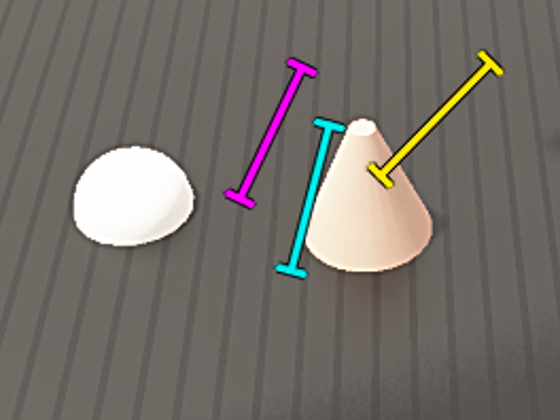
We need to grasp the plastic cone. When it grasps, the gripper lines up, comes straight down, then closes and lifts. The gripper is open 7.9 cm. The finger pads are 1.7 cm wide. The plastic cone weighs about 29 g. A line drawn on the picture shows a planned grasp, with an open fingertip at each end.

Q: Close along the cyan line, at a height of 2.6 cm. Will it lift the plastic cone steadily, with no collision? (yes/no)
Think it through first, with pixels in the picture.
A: Open fingertips: [291, 270] and [329, 125]
Way in: clear.
The fingers overlap it by 1.0 cm from their tips.
They only catch its edge, so the first finger pushes it aside.
Answer: no
